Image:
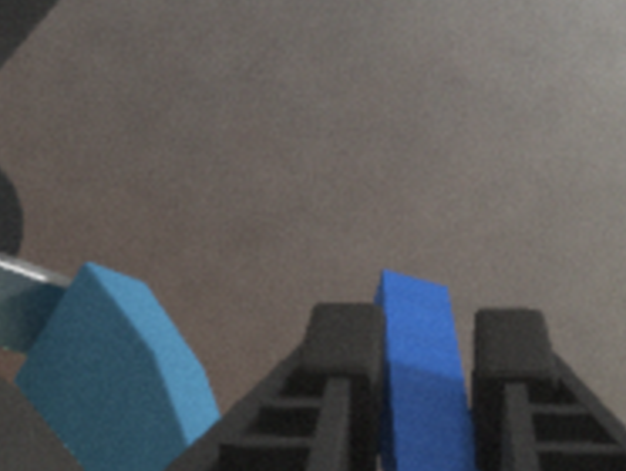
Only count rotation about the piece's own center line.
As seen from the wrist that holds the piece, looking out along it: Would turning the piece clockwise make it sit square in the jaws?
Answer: No

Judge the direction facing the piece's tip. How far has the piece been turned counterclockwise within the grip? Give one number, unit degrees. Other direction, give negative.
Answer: +16
